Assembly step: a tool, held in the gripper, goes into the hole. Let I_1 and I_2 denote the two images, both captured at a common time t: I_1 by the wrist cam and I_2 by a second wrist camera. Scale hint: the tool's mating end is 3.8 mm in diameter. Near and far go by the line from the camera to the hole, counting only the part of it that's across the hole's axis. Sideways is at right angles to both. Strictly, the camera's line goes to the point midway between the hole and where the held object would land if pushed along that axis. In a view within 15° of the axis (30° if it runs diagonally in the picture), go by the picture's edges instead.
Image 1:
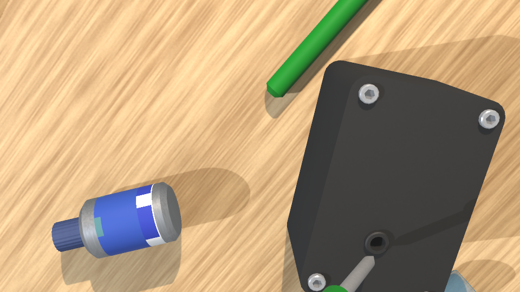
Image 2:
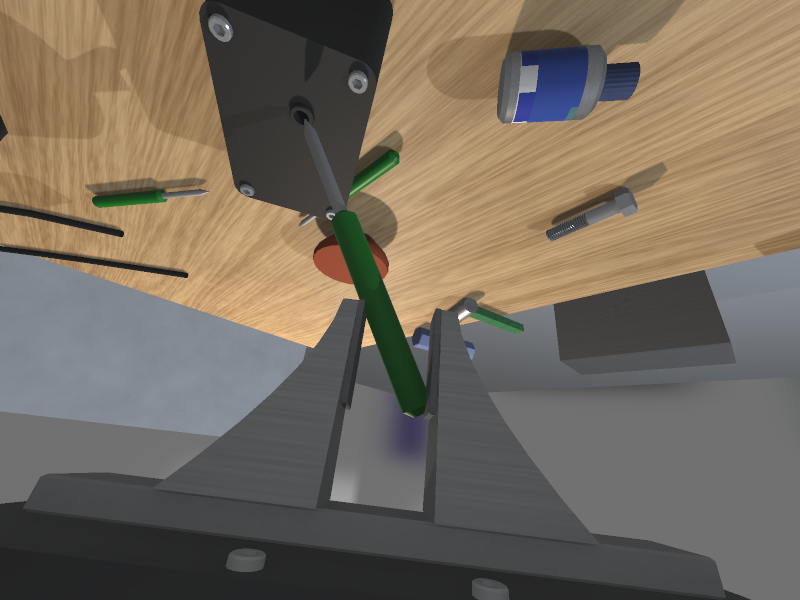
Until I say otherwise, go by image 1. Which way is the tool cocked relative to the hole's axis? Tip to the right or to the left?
Right
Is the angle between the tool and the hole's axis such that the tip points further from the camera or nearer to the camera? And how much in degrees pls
24 deg further
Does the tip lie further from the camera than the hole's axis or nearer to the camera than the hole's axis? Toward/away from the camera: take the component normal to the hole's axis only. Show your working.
Image 1: tip at [372, 256], hole at [377, 244]
Image 2: tip at [304, 119], hole at [301, 117]
Let g be the gap along the axis, d the offset away from image 1's camera, and s the offset to the right in image 1
s ≈ -3.4 mm
In image 1 it looks 2.6 mm out along the axis: 0.53 g + 0.85 d + 0.02 s = 2.6
In image 2 it looks -0.1 mm out along the axis: 0.64 g - 0.42 d + 0.64 s = -0.1
Solving: g = 3.8 mm, d = 0.8 mm
=> Further
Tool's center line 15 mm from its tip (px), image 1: [360, 272]
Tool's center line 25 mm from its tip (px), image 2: [330, 184]
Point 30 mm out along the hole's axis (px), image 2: [276, 184]
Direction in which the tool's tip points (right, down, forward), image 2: [-0.37, -0.91, 0.21]
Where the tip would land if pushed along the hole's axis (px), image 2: [307, 112]
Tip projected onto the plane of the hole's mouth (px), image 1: [369, 251]
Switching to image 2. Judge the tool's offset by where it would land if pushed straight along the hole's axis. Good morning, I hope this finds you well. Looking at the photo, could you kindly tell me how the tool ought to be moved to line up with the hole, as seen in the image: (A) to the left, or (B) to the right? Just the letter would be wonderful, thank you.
A
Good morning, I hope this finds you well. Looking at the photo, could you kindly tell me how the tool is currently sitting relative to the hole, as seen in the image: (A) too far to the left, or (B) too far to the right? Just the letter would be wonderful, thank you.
B
